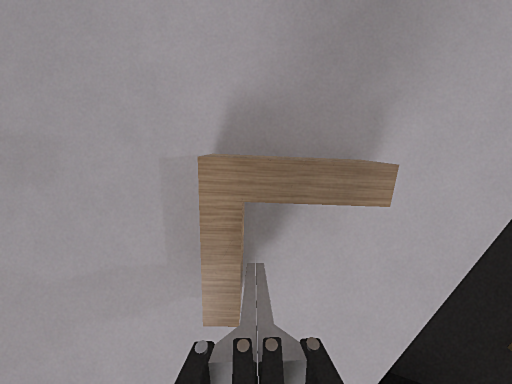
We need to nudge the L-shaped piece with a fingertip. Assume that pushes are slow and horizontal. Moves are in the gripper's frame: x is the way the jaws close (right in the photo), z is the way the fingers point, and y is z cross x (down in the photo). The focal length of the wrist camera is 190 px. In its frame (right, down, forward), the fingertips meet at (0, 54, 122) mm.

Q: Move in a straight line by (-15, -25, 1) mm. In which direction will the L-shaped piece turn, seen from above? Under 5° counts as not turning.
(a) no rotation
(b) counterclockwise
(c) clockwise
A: c

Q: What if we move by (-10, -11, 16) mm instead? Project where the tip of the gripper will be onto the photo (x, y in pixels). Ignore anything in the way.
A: (241, 246)

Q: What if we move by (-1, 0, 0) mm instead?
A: (253, 275)

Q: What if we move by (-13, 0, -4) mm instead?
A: (234, 280)

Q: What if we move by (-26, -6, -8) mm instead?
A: (213, 277)

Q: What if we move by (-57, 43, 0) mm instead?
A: (175, 329)
